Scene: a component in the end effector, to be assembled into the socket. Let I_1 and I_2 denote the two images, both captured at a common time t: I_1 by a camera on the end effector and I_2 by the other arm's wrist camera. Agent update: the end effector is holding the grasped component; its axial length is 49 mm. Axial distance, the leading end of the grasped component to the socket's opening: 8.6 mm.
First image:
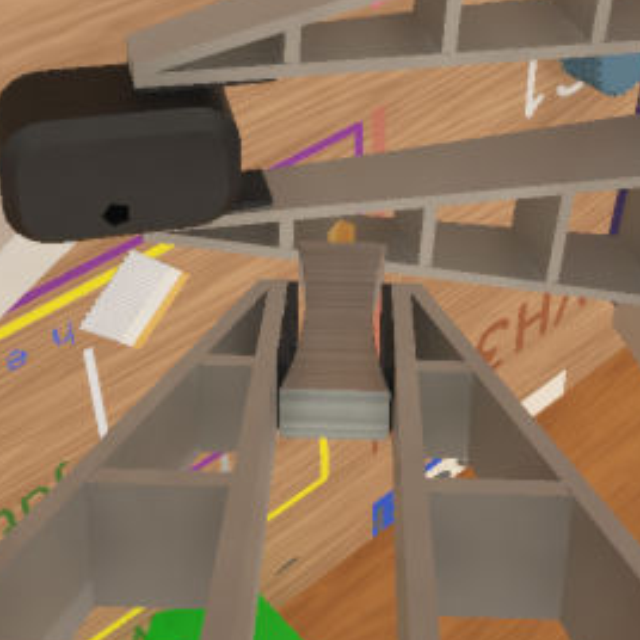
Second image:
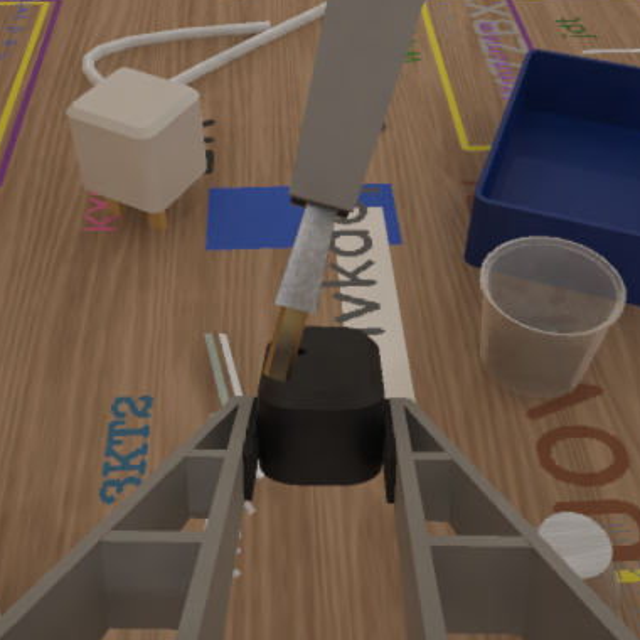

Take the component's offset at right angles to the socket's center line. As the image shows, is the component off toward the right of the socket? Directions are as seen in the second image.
No
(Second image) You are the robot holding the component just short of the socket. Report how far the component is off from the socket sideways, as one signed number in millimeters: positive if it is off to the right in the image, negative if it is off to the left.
-3 mm
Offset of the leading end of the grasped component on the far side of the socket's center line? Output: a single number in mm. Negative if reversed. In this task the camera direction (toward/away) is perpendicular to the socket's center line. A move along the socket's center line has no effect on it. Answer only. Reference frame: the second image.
-31
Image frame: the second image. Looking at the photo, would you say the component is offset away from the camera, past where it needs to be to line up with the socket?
No
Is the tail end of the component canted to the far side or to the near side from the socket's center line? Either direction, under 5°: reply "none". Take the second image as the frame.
far side
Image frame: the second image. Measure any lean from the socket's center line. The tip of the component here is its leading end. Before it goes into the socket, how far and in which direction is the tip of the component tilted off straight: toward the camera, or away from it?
16° toward the camera
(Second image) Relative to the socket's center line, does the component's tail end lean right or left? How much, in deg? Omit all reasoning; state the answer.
right, 15°
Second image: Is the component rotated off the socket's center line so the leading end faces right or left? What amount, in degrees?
left, 15°
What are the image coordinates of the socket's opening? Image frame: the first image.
[116, 214]
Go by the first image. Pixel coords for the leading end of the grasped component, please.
[343, 232]
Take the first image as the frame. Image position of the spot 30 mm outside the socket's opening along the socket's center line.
[144, 359]
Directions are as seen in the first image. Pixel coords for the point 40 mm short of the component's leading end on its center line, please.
[336, 373]
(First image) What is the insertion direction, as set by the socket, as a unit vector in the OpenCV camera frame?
[-0.26, -0.56, 0.79]
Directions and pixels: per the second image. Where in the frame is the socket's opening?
[295, 351]
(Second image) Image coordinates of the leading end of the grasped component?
[276, 377]
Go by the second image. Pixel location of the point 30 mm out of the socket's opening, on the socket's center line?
[295, 183]
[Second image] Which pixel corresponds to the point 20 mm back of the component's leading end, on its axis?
[313, 239]
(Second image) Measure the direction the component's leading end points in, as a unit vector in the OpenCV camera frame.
[-0.26, 0.97, 0.03]
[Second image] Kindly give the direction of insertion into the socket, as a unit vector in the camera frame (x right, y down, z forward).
[-0.01, 0.95, 0.32]
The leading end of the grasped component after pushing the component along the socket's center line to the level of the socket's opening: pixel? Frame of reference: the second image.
[277, 432]
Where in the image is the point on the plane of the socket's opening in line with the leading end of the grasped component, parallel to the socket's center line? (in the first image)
[328, 197]
